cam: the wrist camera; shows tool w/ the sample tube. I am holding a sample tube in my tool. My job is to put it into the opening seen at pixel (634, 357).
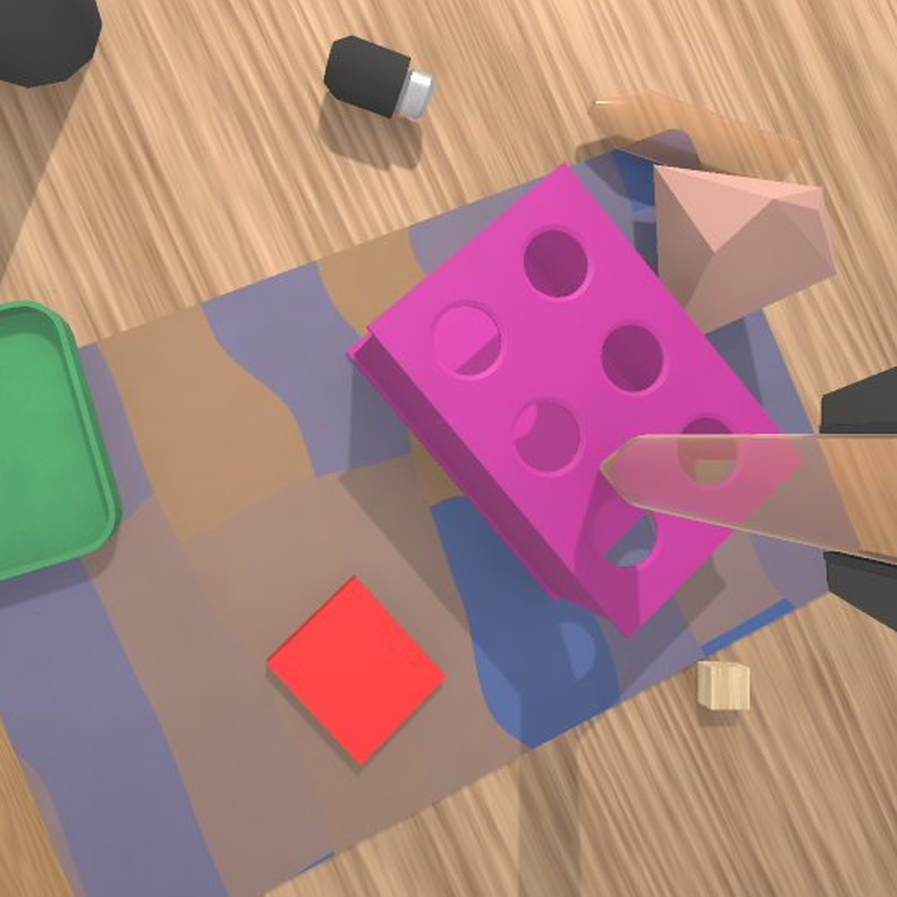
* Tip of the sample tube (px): (608, 467)
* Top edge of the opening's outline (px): (629, 324)
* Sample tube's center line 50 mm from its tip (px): (719, 479)
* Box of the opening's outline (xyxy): [602, 324, 665, 391]
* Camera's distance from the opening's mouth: 22.6 cm
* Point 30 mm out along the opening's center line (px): (705, 339)
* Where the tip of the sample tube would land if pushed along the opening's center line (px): (603, 467)
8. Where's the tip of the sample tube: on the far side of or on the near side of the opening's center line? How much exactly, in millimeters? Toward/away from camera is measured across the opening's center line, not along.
Near side, 19.1 mm
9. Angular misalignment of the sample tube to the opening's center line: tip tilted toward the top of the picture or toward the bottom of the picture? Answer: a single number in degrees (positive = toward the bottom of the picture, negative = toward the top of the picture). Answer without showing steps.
-1.0
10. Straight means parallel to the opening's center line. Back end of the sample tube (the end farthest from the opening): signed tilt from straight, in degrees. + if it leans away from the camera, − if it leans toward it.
-6.9°
